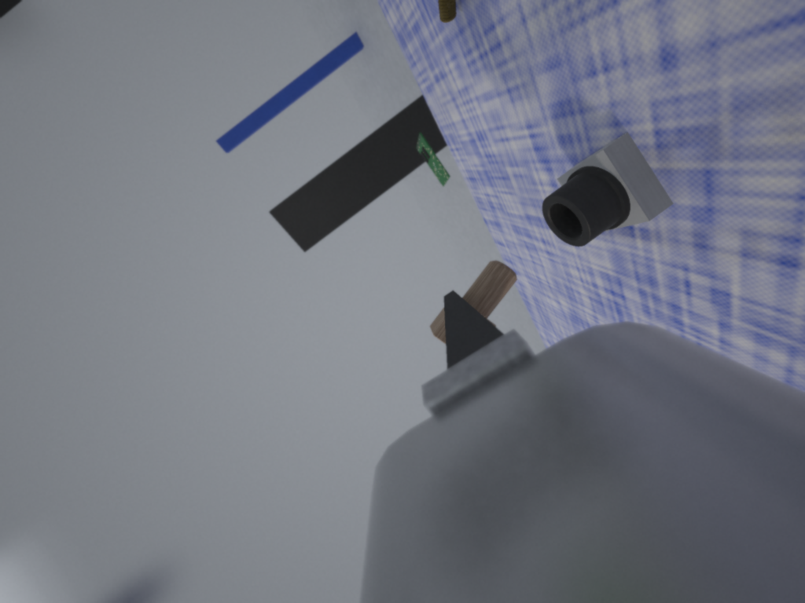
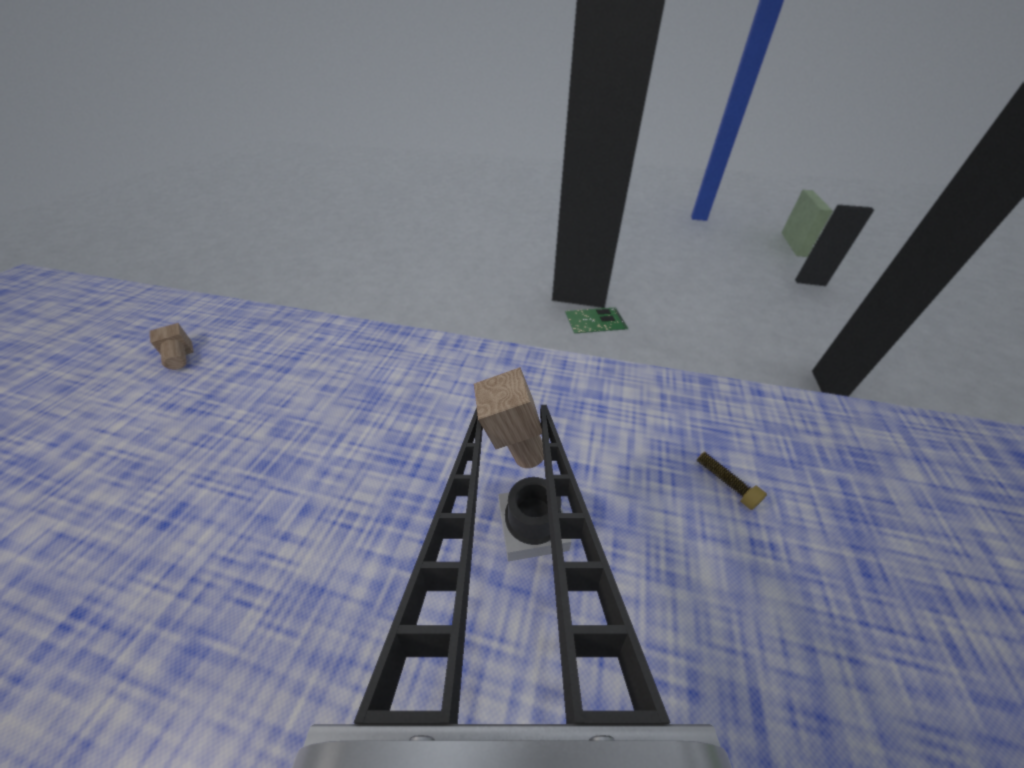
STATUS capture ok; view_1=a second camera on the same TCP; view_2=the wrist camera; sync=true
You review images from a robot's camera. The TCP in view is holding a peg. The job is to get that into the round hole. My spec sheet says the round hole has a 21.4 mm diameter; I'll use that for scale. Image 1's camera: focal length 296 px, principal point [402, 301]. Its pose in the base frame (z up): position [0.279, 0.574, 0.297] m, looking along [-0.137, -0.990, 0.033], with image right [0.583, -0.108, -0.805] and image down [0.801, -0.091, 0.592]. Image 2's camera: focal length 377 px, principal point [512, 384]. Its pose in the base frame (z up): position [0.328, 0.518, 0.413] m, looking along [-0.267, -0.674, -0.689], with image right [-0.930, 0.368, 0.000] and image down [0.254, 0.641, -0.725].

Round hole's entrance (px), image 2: [534, 499]
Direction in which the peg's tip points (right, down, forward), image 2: [0.30, 0.68, 0.67]
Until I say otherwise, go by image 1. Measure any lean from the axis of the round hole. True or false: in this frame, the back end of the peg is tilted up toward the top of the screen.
False
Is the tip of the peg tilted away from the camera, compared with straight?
No
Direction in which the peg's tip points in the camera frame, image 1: [0.59, -0.80, -0.09]
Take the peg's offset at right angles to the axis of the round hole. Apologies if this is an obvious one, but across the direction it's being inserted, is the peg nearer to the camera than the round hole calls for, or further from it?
further
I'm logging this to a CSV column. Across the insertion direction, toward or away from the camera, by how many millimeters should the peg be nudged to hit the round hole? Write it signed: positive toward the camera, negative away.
6
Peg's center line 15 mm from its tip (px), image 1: [488, 290]
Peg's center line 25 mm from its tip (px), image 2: [517, 427]
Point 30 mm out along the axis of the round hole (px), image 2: [536, 470]
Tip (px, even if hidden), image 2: [531, 456]
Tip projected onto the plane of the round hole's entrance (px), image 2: [528, 492]
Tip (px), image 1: [505, 267]
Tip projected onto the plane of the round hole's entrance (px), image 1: [560, 227]
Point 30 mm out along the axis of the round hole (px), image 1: [516, 256]
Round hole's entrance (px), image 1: [564, 222]
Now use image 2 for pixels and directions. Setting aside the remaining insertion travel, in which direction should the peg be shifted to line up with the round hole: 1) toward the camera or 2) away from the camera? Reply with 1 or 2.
1
